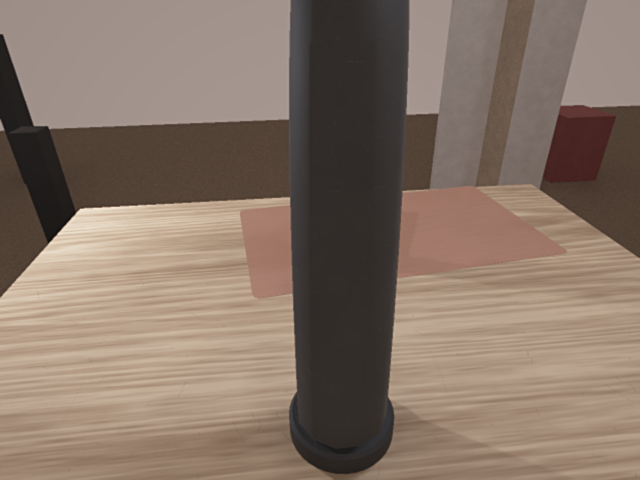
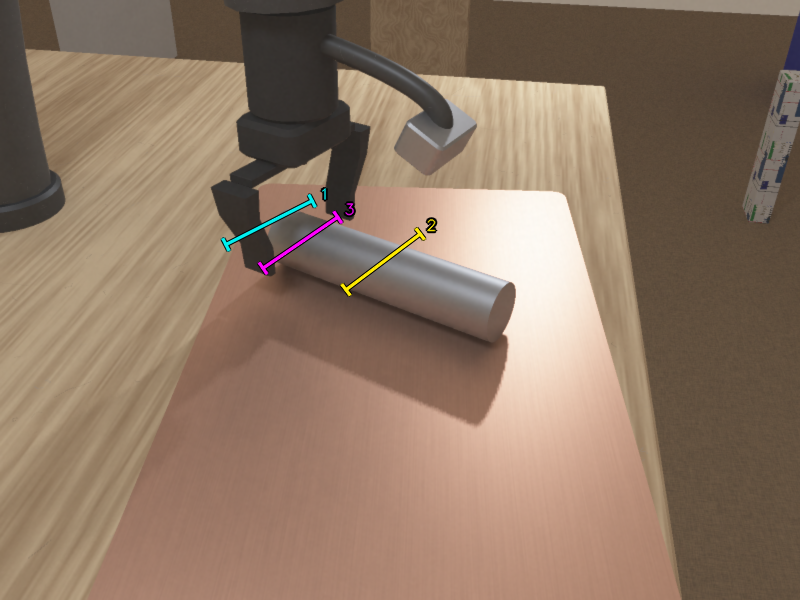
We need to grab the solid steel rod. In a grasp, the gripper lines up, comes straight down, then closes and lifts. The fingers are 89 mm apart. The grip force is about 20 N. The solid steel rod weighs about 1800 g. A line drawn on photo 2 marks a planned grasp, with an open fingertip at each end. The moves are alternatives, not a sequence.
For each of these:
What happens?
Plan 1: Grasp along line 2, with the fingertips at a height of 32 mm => It slips out of the fingers as they lift.
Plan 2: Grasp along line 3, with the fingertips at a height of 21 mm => It swings in the fingers, since they grip too far from its center of mass.
